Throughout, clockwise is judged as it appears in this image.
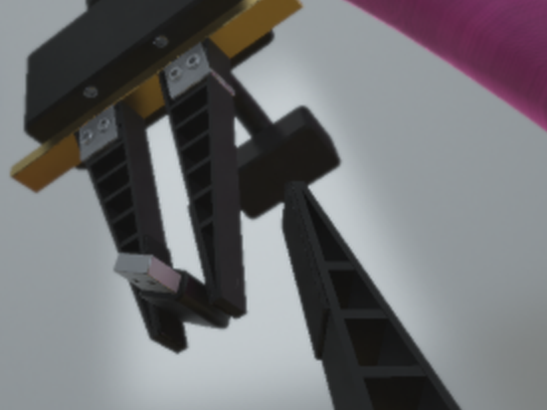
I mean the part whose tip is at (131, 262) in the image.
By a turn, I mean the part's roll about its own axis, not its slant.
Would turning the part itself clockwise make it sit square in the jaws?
No
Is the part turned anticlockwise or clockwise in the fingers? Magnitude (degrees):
Clockwise, 32°
